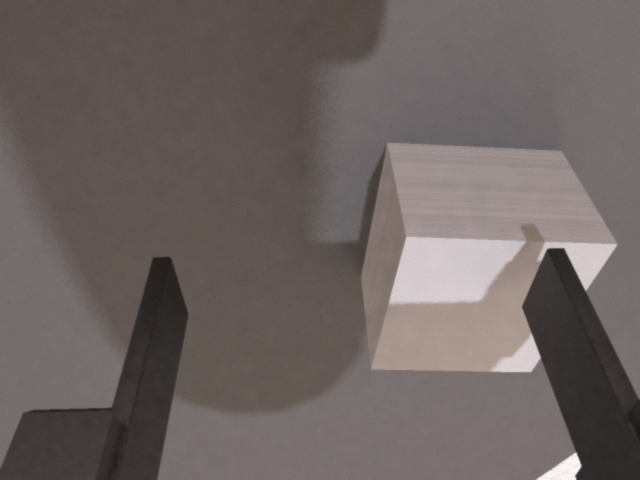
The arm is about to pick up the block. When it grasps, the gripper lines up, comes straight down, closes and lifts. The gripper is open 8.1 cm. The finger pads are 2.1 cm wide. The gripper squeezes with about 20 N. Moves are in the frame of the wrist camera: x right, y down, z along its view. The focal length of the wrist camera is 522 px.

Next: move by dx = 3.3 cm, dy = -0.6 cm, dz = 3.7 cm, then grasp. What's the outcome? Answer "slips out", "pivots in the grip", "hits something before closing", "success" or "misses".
success

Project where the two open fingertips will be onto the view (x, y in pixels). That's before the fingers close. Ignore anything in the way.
(325, 256) and (593, 250)

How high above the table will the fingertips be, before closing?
1.4 cm
